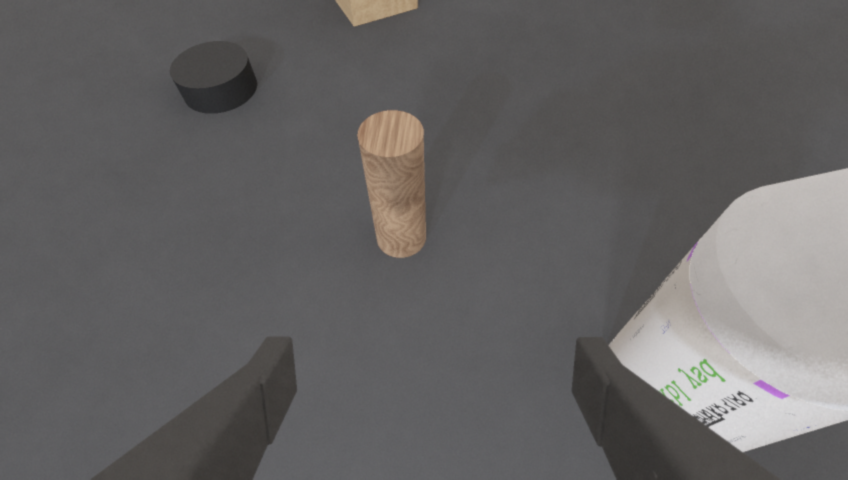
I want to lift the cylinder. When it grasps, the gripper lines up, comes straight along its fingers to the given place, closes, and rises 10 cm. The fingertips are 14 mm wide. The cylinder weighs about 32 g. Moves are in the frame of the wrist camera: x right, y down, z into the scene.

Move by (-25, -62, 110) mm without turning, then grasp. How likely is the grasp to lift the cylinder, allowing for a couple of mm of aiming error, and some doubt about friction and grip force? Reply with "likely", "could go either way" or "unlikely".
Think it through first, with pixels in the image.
Open fingertips: (307, 181) and (451, 180)
Their height above the table: 49 mm
Way in: clear.
The fingers overlap it by 25 mm from their tips.
Width at the pads: 30 mm
Once gripped, the pads press on it about 10° from head-on.
Weight: about 32 g
Center of mass: (396, 192)
The pads can hold that.
Answer: likely

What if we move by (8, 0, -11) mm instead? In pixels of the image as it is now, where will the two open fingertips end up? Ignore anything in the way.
(315, 377) and (622, 378)

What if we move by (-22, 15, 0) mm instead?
(210, 423) and (487, 425)

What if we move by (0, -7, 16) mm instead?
(310, 326) and (555, 326)

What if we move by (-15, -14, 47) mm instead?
(290, 290) and (490, 289)
